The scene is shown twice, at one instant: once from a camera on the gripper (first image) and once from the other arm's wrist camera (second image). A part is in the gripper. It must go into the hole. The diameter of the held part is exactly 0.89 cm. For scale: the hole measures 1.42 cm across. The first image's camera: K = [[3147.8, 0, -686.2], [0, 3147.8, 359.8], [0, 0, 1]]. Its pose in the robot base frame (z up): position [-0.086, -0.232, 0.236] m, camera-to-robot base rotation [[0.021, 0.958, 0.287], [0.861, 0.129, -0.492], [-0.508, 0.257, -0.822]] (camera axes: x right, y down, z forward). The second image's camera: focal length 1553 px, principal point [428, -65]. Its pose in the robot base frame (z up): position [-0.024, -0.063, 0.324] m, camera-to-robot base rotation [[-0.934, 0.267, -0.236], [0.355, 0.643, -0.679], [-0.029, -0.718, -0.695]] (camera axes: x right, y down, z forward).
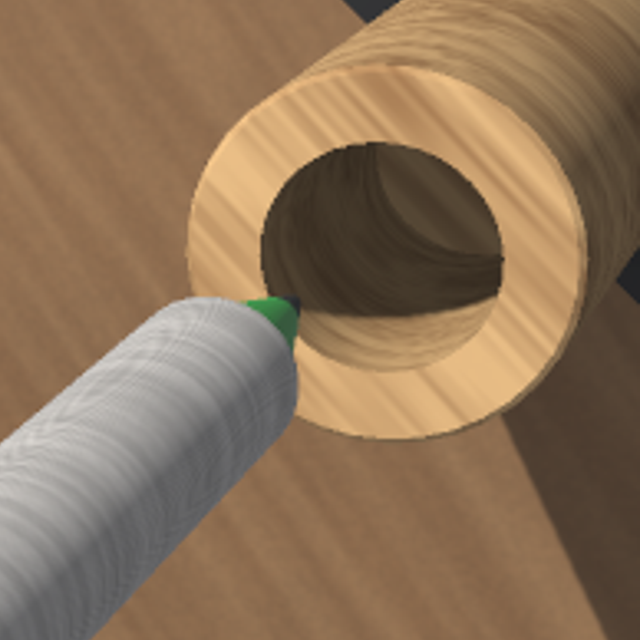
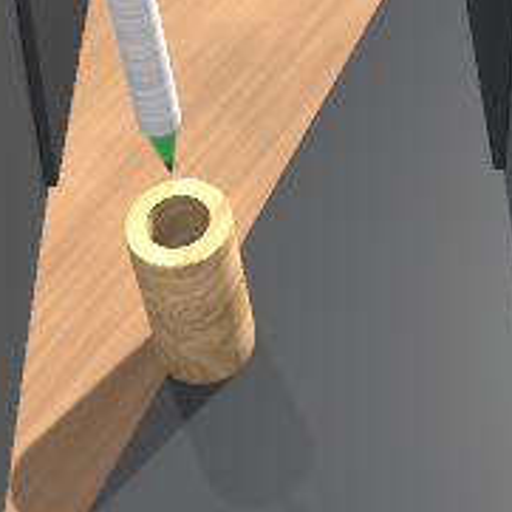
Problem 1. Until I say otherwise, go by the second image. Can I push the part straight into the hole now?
Yes. It's lined up and straight, so slide it straight in.
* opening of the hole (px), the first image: [379, 258]
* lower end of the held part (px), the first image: [293, 302]
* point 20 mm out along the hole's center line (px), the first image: [295, 342]
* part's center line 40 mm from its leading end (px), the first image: [69, 515]
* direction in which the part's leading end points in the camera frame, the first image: [0.51, -0.26, 0.82]
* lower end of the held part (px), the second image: [170, 170]
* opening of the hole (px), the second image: [177, 221]
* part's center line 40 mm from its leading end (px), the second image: [141, 42]
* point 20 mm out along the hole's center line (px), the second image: [164, 164]
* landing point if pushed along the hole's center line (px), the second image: [181, 215]
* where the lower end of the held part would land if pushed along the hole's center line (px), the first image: [361, 237]
